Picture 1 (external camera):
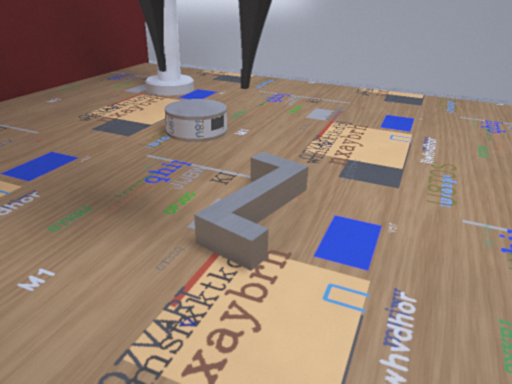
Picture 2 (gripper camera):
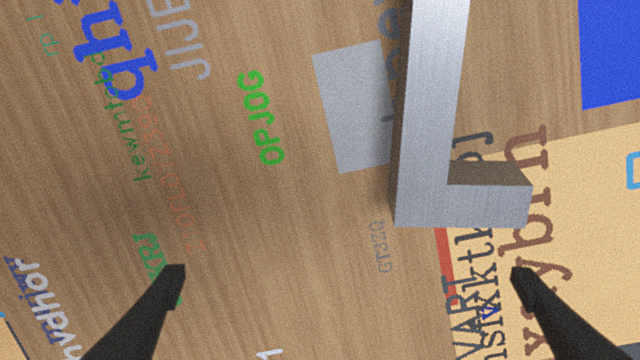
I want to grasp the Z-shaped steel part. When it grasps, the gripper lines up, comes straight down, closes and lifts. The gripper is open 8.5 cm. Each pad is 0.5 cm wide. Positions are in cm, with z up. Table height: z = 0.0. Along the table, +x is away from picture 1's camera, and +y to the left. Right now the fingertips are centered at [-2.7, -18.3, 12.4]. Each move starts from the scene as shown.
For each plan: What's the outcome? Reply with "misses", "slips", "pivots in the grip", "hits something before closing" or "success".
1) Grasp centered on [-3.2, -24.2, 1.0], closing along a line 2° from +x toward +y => pivots in the grip
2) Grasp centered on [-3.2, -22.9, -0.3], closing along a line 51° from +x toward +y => hits something before closing
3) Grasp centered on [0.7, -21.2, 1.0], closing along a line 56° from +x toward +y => hits something before closing
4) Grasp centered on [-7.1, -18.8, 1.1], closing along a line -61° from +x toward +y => hits something before closing
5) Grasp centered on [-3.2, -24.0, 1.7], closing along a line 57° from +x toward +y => success
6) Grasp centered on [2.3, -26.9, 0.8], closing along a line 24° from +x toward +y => slips
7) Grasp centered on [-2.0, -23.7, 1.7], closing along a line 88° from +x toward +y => pivots in the grip
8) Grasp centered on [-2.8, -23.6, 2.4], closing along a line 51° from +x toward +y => success
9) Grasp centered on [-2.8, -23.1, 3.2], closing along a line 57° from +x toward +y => misses
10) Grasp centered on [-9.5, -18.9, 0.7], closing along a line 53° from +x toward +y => misses
